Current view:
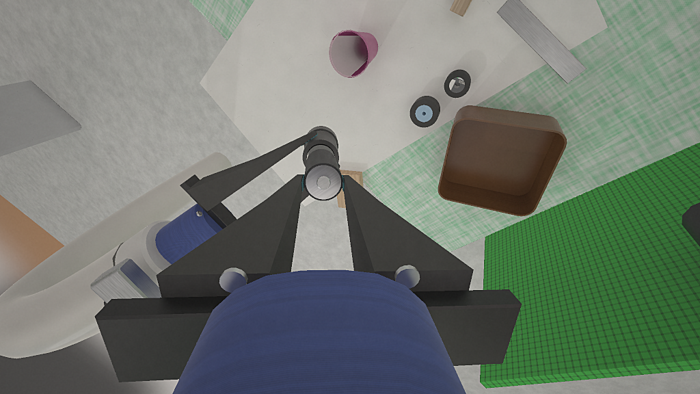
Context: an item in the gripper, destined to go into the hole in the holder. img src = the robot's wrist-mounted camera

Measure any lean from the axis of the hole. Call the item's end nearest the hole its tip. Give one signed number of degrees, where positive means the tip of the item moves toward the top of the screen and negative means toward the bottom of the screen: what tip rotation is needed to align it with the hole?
4

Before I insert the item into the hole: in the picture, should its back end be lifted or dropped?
Dropped

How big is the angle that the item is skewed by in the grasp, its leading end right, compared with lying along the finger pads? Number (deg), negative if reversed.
-2

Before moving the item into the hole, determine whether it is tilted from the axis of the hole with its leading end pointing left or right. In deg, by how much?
Left, 2°
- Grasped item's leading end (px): (320, 158)
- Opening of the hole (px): (320, 157)
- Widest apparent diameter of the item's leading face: 28 px
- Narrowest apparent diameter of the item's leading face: 27 px
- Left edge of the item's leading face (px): (306, 159)
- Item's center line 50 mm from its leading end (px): (322, 174)
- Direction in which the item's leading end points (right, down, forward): [-0.12, -0.32, 0.94]

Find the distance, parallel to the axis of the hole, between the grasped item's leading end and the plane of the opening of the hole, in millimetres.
Unclear when looking along the axis: about 0 to 17 mm. A look from the side would settle it.
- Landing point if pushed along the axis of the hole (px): (320, 157)
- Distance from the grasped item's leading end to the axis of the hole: 0.0 mm
